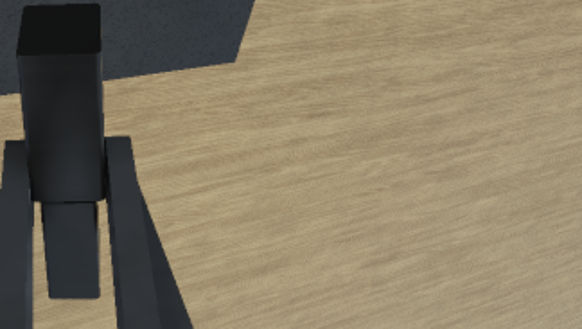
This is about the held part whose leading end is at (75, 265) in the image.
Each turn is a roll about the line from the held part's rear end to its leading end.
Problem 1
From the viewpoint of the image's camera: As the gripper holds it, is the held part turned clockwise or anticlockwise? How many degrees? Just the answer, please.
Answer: Clockwise, 3°

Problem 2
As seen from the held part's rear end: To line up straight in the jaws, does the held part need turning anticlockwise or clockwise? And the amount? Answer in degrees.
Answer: Anticlockwise, 3°
